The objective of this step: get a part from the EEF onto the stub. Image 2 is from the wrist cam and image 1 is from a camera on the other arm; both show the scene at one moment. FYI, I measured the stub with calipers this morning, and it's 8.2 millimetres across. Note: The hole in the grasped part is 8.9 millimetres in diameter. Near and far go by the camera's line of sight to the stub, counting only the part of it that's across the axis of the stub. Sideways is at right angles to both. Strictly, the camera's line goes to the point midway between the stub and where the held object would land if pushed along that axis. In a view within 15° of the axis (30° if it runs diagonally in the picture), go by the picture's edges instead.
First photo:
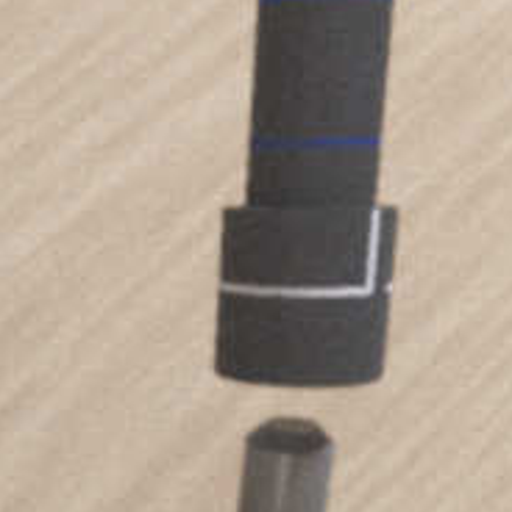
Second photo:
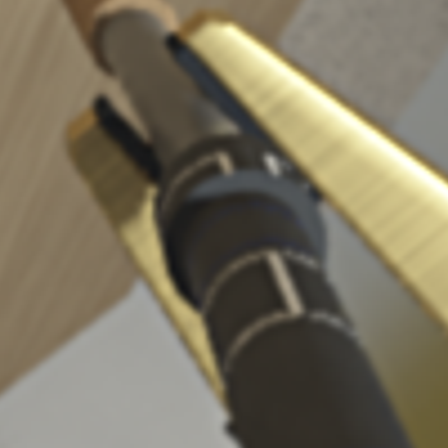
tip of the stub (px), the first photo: [292, 424]
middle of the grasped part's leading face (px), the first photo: [296, 375]
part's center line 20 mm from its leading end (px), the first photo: [313, 147]
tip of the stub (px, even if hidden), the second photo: [221, 189]
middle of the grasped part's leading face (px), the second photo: [228, 206]
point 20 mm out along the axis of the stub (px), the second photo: [264, 261]
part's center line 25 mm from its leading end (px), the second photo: [257, 280]
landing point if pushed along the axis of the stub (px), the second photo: [219, 190]
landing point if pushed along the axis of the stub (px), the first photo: [290, 424]
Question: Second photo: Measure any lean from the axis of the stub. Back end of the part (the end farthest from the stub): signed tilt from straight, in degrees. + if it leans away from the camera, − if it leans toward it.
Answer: -7°
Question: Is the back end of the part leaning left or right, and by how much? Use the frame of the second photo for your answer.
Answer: Left, 2°
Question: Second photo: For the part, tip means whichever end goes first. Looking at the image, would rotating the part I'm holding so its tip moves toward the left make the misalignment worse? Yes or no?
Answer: No
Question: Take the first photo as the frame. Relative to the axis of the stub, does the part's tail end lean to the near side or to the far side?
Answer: far side
